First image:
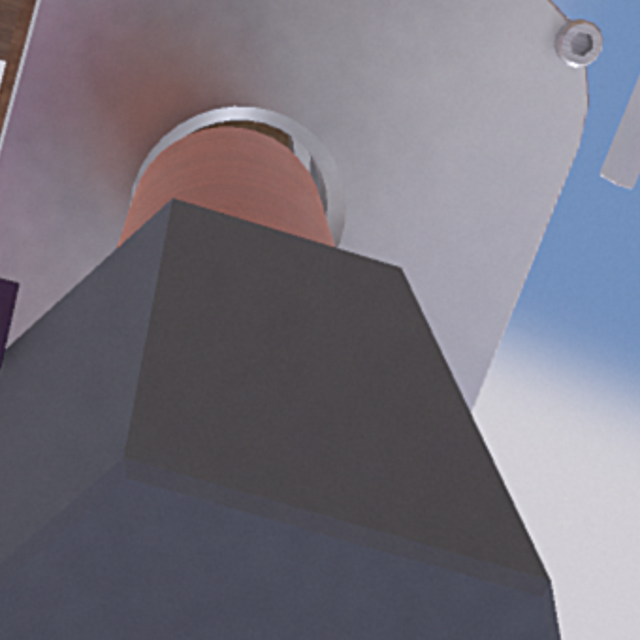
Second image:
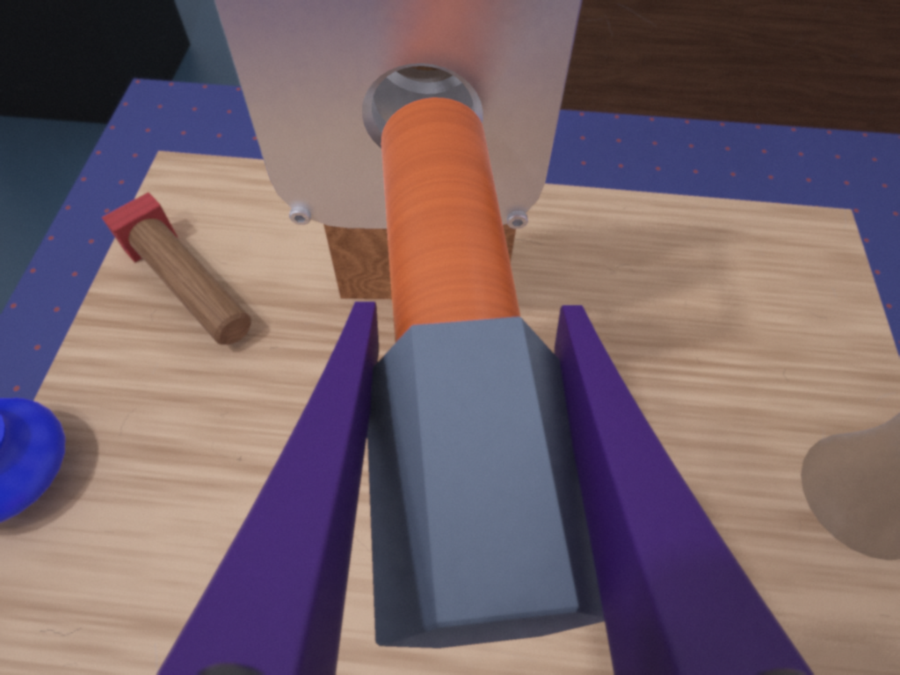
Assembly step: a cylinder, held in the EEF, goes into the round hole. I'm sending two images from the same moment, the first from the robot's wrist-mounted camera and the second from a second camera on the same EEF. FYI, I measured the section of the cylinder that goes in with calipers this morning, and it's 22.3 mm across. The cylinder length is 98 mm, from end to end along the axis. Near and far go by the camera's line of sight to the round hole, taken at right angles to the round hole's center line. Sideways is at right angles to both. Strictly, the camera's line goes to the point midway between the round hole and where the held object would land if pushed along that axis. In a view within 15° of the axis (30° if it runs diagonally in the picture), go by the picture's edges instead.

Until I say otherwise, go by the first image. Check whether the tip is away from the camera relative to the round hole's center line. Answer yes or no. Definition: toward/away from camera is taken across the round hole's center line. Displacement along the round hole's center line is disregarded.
No
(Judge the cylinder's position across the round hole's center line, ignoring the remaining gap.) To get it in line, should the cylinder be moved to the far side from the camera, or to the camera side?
To the far side from the camera, 1.8 mm.
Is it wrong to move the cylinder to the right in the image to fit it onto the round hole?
No
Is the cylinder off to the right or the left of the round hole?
It's off to the left.
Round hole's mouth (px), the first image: (238, 214)
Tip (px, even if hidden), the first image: (226, 217)
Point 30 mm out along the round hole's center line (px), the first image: (273, 300)
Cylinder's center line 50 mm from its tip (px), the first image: (225, 377)
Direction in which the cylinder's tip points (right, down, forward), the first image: [0.01, -0.27, 0.96]
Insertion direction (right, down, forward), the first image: [-0.10, -0.31, 0.95]
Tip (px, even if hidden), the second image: (432, 135)
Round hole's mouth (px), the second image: (422, 117)
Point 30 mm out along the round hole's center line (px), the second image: (417, 220)
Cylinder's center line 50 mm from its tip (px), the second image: (458, 330)
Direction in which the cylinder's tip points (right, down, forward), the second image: [-0.11, -0.85, 0.51]
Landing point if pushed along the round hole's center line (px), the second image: (432, 119)
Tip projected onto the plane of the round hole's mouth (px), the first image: (222, 205)
